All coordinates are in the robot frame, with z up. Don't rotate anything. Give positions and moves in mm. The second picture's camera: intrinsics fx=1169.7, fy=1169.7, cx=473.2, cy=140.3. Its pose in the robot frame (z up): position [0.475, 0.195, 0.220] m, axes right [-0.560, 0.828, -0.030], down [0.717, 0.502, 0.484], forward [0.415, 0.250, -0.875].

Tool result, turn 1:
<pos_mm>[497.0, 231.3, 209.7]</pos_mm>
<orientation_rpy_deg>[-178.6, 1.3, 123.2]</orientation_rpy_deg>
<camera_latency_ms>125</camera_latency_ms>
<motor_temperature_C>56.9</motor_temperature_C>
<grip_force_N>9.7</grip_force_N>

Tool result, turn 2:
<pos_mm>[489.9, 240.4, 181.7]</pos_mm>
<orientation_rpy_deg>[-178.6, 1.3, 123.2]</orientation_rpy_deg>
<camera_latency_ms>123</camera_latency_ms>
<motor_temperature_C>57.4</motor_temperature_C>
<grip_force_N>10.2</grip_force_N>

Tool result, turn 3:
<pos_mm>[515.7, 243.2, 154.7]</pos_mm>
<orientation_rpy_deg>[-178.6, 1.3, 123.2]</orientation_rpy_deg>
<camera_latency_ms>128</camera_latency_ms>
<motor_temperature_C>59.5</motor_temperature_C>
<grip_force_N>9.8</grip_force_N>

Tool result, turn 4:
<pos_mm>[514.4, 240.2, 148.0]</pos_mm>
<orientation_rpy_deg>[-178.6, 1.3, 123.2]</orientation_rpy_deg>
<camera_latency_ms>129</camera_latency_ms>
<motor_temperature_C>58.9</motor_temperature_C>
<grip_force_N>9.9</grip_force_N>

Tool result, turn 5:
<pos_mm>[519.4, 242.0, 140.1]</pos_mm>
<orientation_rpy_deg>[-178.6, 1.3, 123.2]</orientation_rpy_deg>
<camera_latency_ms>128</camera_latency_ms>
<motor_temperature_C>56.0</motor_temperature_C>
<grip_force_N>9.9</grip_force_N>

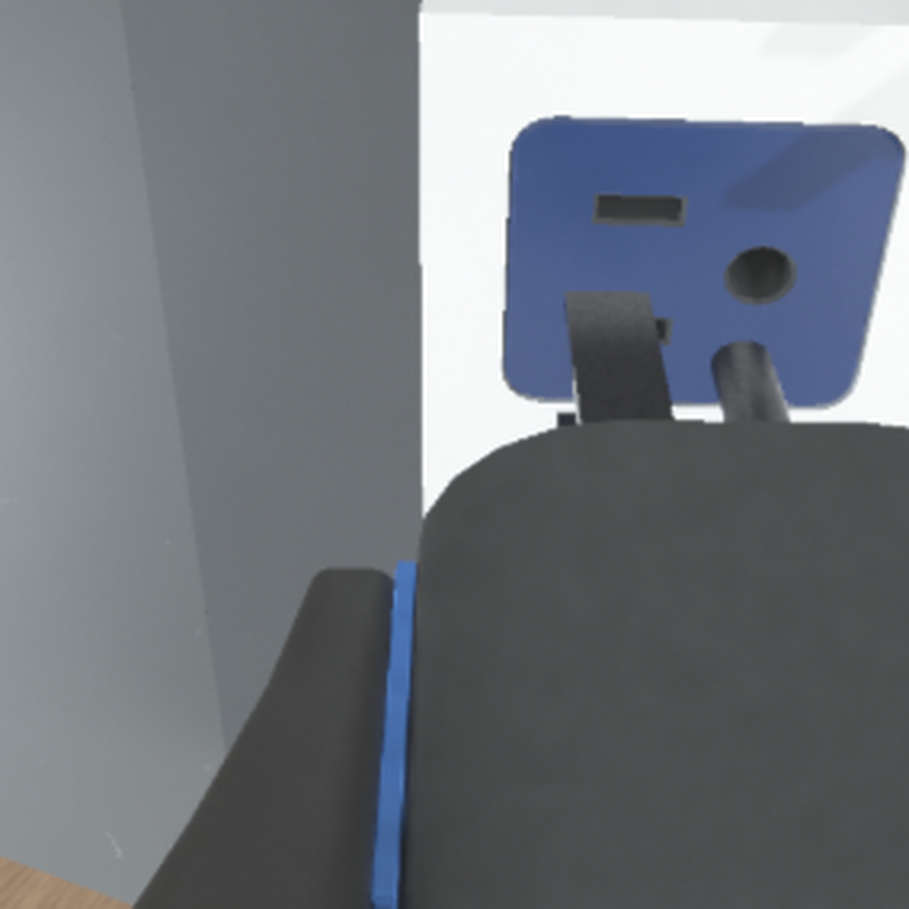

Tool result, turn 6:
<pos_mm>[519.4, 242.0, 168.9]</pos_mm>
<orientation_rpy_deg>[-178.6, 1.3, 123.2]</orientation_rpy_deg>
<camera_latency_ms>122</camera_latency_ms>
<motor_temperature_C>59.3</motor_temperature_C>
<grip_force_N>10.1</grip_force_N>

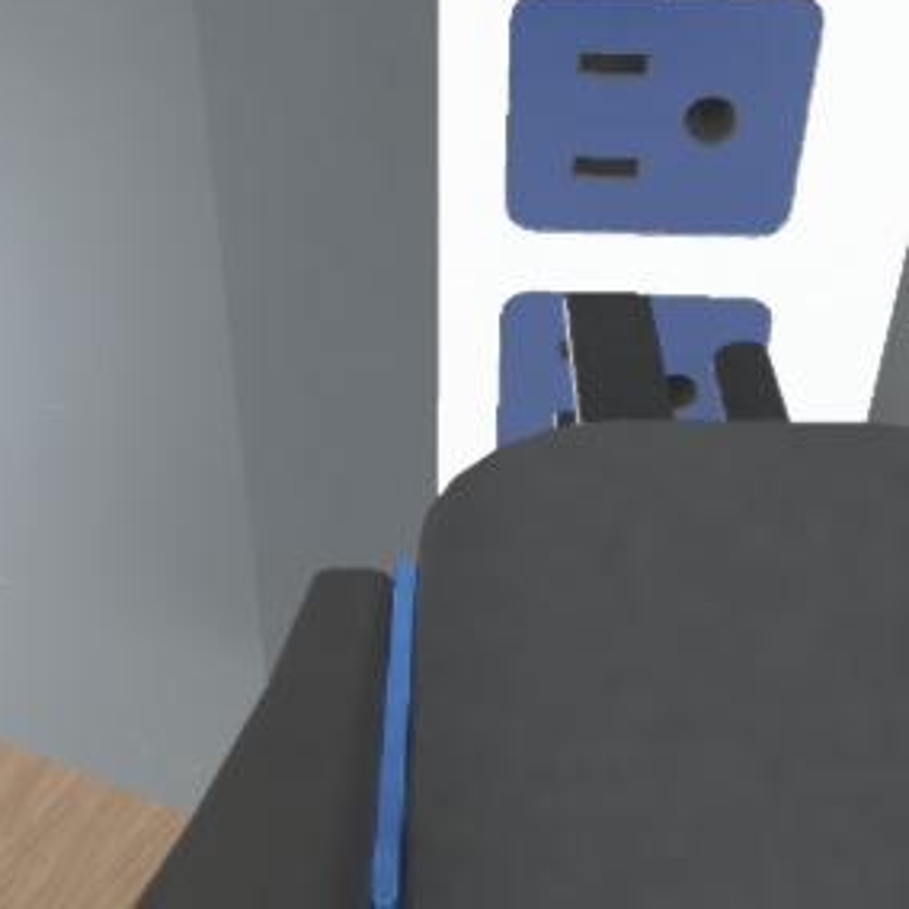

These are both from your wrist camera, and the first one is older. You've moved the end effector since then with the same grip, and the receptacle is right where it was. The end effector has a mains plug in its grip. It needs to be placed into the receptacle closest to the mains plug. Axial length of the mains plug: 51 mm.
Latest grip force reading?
10.1 N
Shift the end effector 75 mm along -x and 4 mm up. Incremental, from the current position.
[-75.0, 0.0, 4.0]
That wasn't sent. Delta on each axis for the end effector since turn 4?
[5.0, 1.8, 20.9]
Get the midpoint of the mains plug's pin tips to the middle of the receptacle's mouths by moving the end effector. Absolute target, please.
[517.3, 245.1, 128.7]
